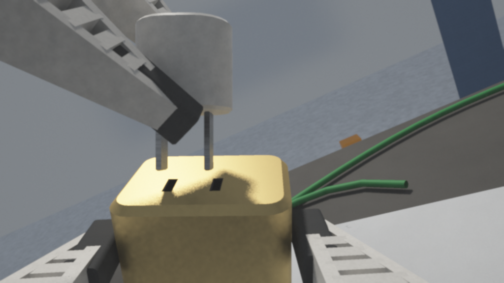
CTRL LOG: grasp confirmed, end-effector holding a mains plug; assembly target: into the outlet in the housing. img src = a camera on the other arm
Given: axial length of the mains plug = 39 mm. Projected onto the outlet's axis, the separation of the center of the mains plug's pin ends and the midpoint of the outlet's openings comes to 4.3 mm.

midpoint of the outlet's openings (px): (193, 184)
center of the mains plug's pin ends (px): (185, 170)
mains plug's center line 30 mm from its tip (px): (185, 58)
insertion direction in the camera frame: [0.03, 0.94, 0.35]
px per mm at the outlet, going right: 3.7
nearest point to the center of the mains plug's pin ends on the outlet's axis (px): (191, 170)
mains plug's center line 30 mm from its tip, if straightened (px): (173, 56)
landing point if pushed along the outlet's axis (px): (186, 184)

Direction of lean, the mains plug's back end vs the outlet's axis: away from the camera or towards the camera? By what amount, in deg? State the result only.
away, 21 degrees

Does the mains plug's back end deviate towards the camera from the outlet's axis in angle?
no

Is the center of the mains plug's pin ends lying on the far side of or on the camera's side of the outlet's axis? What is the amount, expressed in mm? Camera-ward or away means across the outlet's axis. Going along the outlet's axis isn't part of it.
far side, 0.4 mm

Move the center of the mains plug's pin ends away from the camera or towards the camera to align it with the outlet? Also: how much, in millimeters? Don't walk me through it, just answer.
towards, 0.4 mm

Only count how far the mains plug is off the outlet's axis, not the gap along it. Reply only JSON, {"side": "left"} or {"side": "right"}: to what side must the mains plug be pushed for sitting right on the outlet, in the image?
{"side": "right"}

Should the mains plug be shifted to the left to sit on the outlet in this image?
No

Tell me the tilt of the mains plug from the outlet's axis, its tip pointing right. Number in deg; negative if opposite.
-6

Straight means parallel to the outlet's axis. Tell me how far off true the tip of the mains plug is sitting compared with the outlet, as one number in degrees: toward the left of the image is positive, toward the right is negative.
6°
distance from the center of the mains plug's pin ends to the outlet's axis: 1.8 mm
